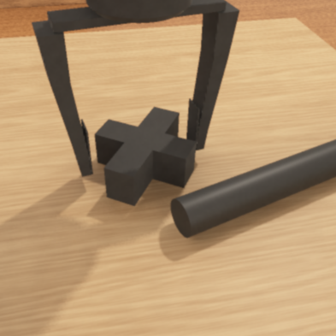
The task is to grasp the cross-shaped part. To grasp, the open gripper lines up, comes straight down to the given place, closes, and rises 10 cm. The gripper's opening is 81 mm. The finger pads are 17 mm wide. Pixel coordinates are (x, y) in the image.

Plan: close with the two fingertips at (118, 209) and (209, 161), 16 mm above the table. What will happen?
A finger catches its edge, and pushes it aside.
